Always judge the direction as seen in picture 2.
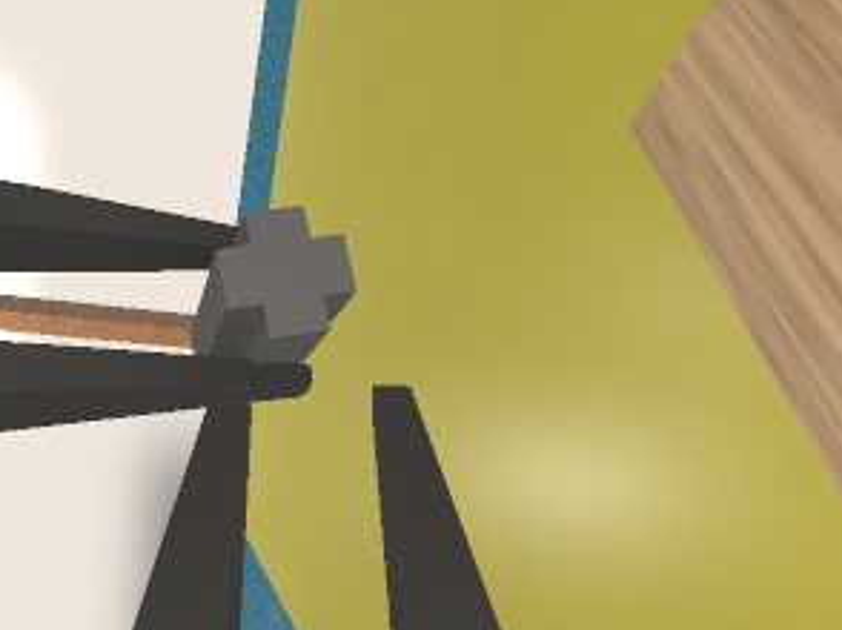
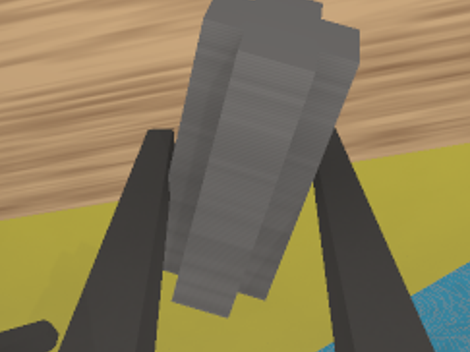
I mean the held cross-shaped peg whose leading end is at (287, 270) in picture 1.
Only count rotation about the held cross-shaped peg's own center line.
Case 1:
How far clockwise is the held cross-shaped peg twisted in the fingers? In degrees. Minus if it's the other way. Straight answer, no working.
10

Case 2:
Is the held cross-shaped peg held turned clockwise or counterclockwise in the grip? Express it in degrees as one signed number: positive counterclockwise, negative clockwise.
-10

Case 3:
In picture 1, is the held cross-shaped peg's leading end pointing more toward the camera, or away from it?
toward
